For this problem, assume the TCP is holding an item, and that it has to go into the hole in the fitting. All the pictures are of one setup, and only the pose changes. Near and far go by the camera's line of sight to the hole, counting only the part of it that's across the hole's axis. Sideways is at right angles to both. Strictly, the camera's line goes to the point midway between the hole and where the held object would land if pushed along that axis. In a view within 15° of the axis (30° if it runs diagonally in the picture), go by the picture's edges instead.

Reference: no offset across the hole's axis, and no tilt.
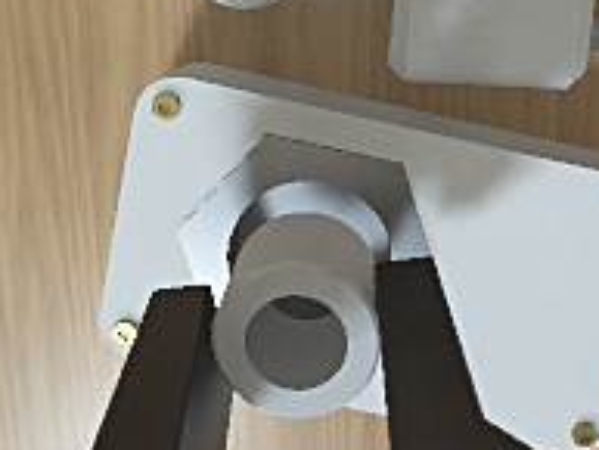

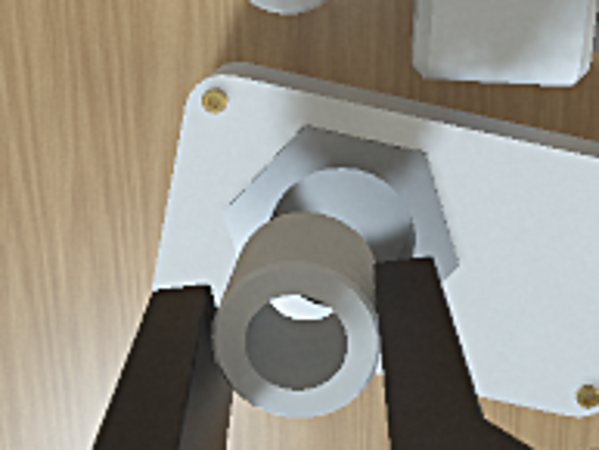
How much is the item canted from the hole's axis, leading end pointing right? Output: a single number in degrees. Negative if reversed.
0

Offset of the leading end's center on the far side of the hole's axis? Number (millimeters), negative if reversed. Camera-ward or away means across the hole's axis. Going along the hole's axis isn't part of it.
-1.4

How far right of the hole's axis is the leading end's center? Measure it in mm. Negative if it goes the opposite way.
-5.6
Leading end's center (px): (306, 280)
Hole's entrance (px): (341, 239)
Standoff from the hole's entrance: 25.6 mm

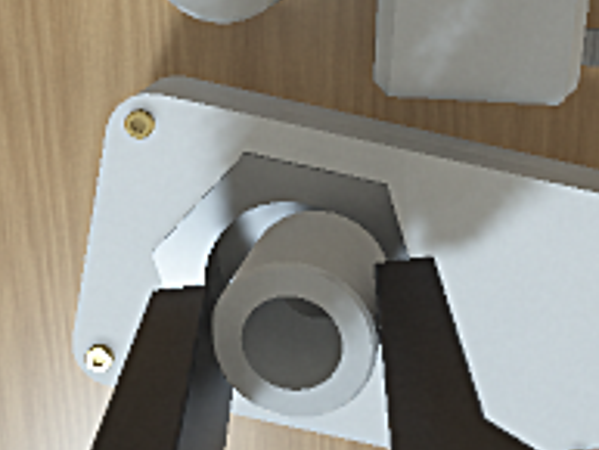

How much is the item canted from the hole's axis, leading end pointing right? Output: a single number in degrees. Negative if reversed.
7

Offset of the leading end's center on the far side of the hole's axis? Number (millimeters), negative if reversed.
-2.9

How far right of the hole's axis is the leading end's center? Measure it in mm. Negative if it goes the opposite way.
4.6
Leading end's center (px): (318, 278)
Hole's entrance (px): (289, 284)
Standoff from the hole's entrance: 2.5 mm

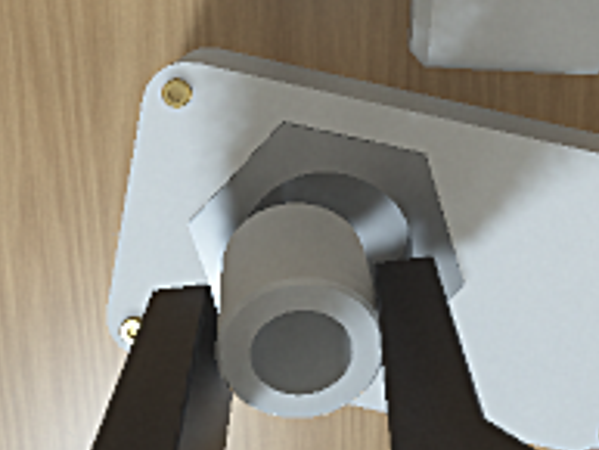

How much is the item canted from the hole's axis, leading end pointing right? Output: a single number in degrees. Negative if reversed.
-8

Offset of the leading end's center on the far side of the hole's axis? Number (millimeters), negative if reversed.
1.6

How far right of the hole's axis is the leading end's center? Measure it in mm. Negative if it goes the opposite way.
-5.1
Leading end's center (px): (294, 267)
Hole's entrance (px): (326, 255)
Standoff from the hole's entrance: 3.4 mm

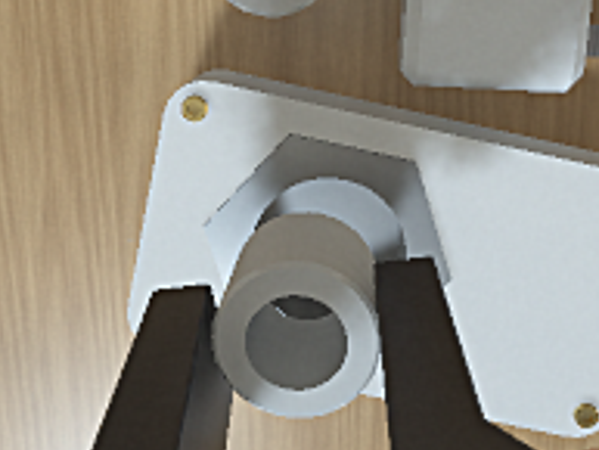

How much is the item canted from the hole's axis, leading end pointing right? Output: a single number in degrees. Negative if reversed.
2

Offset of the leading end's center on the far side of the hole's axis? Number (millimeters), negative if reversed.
-1.4

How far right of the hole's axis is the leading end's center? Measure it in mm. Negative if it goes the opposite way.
-3.8
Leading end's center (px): (306, 280)
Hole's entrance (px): (328, 253)
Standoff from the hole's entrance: 17.7 mm

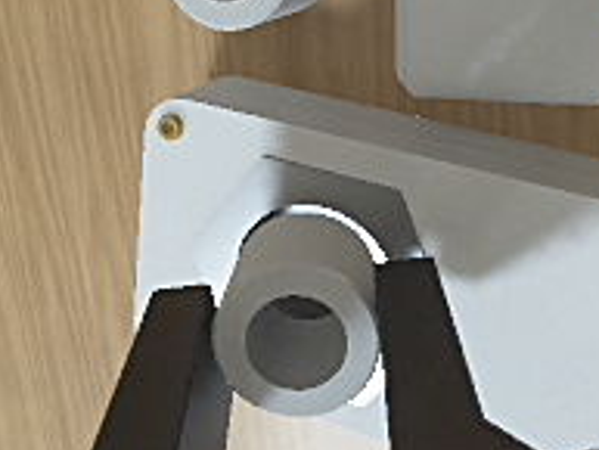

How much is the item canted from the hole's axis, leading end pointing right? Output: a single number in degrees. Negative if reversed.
-12

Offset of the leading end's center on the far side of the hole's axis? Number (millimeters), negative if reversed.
-2.4
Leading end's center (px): (306, 280)
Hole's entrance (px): (313, 285)
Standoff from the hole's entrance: 3.9 mm

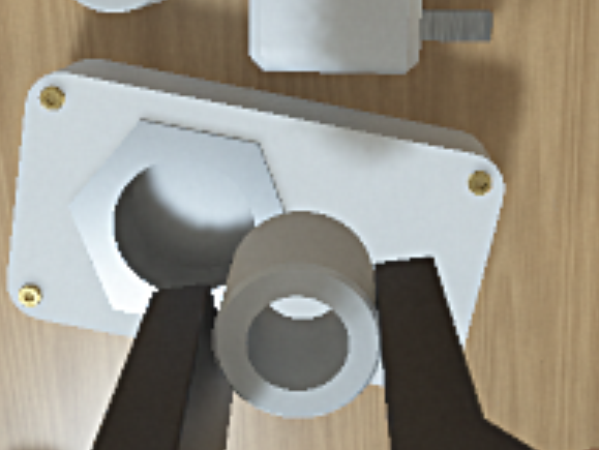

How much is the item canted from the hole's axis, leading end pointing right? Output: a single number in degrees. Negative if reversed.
-2

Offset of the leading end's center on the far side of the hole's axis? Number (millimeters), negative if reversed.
-11.8

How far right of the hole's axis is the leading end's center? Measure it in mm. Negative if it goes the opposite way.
23.8
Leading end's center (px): (302, 279)
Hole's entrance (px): (183, 228)
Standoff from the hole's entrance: 30.3 mm
